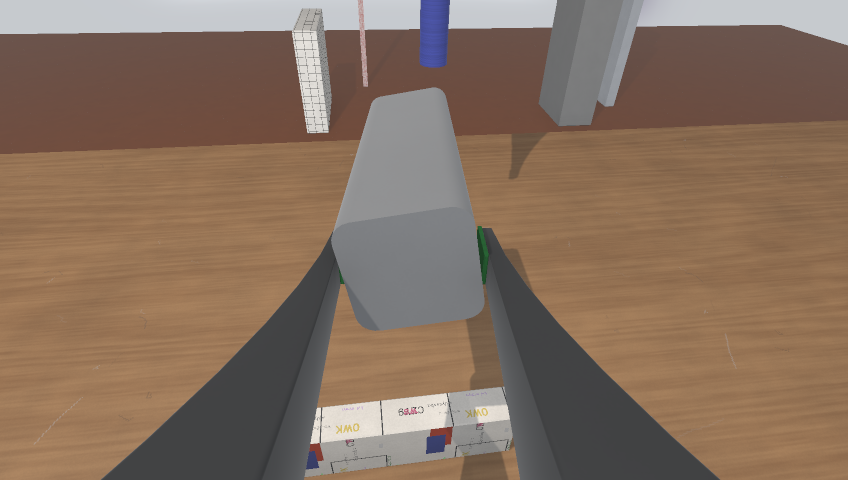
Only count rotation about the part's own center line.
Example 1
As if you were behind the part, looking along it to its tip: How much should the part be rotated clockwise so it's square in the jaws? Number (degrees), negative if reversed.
10
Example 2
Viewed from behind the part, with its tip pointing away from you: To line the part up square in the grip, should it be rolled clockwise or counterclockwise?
clockwise
